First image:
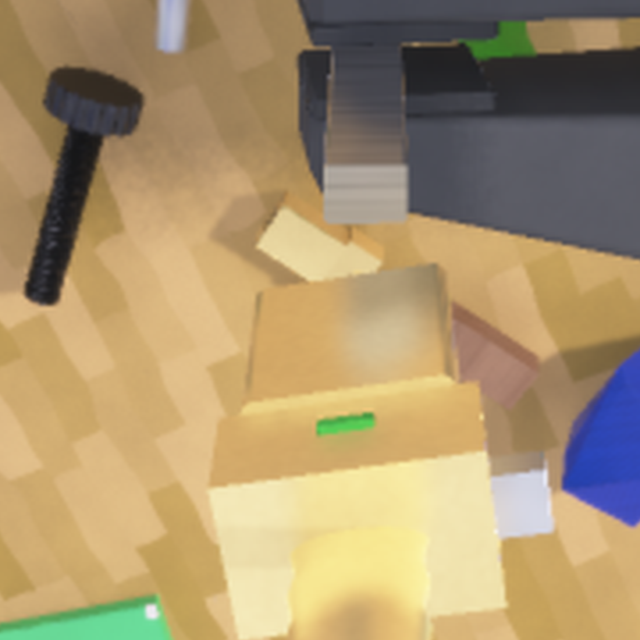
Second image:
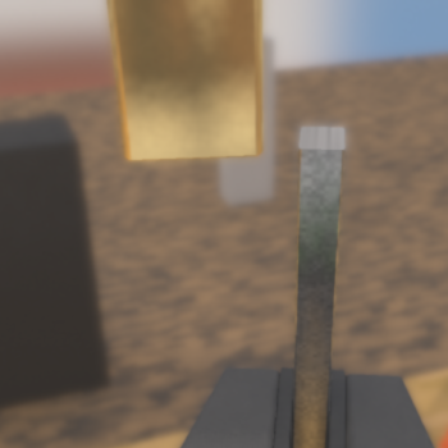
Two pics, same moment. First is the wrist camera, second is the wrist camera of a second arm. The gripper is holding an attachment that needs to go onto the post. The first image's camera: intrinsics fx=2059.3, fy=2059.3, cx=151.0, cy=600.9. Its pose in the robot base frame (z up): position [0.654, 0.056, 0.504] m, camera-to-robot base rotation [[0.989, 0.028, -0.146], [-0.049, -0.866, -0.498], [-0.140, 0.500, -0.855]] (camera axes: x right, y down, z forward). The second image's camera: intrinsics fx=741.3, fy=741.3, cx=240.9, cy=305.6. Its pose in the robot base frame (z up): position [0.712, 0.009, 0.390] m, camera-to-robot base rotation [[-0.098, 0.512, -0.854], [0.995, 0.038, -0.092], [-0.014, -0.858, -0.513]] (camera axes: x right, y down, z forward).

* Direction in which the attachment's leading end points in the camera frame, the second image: [0.02, 0.83, 0.55]
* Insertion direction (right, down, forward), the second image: [0.02, 0.83, 0.55]
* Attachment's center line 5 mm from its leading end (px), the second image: (191, 77)
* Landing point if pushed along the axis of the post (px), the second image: (194, 134)
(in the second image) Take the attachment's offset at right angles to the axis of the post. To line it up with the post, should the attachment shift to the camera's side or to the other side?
the camera's side
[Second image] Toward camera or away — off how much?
1.3 mm away from the camera.
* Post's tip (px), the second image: (322, 137)
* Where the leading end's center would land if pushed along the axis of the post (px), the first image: (360, 351)
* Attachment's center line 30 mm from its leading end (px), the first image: (358, 556)
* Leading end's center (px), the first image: (360, 352)
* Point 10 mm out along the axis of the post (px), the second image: (327, 19)
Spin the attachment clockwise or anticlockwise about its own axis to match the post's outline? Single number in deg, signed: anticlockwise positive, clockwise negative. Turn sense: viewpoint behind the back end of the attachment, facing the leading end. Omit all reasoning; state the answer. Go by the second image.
-9
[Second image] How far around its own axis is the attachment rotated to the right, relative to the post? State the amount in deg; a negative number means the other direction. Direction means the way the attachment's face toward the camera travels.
9
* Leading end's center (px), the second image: (194, 132)
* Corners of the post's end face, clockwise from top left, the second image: (300, 125), (345, 126), (346, 149), (297, 148)
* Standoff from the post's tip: 0.2 mm
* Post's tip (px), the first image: (365, 194)
